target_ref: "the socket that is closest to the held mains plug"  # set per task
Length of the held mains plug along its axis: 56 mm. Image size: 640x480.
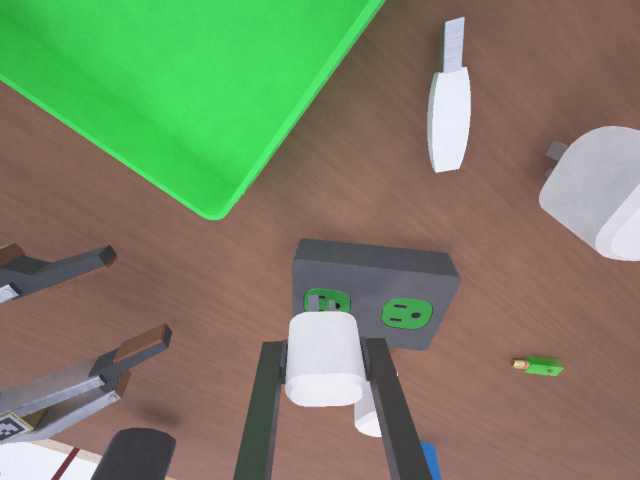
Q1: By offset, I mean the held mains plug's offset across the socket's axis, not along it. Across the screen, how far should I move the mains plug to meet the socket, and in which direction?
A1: 3.3 mm to the right
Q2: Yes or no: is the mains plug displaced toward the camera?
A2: Yes
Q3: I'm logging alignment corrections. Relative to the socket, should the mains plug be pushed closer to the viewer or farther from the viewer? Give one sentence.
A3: It should be pushed farther from the viewer.
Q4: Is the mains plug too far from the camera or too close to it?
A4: Too close to the camera, by 4.2 mm.
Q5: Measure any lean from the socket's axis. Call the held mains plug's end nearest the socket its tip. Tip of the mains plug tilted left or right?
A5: Left
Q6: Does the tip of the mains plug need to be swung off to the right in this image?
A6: Yes.
